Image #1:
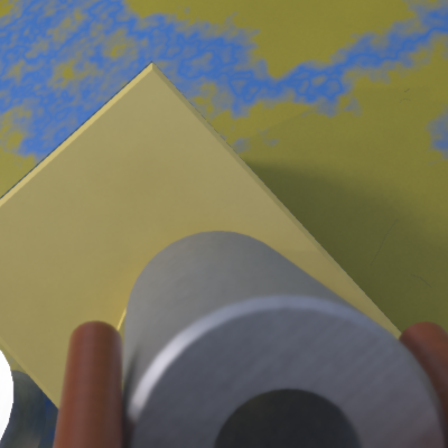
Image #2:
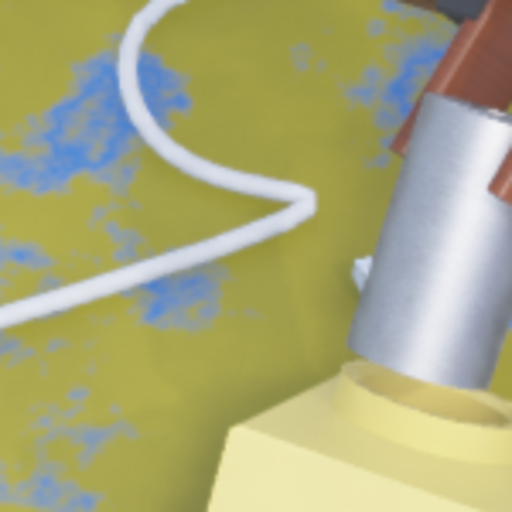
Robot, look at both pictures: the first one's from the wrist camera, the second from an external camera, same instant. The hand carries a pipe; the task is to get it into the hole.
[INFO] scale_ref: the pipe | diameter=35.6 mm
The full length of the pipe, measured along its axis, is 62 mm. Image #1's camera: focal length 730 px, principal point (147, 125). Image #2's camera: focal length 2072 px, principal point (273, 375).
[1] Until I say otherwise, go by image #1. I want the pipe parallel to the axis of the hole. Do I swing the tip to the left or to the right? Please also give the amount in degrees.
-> Right, 1°
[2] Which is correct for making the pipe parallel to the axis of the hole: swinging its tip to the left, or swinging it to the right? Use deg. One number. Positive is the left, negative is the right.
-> -1
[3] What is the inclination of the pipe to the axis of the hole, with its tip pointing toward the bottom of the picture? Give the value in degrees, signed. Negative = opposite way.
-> -2
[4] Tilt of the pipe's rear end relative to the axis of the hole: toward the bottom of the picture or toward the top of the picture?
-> Down
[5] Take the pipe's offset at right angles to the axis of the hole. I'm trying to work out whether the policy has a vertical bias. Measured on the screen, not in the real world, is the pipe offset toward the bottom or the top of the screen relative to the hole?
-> Top
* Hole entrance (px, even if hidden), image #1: (231, 371)
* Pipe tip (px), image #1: (218, 324)
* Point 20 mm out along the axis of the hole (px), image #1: (245, 402)
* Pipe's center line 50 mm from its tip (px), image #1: (267, 423)
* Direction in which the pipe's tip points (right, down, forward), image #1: [-0.02, 0.03, 1.00]
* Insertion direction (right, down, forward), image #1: [-0.01, 0.07, 1.00]
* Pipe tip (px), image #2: (417, 364)
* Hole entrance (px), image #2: (437, 394)
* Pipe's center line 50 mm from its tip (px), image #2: (482, 163)
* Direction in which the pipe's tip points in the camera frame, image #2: [-0.29, 0.94, 0.19]
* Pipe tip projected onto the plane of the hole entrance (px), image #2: (408, 394)
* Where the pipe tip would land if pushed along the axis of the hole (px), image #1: (214, 316)
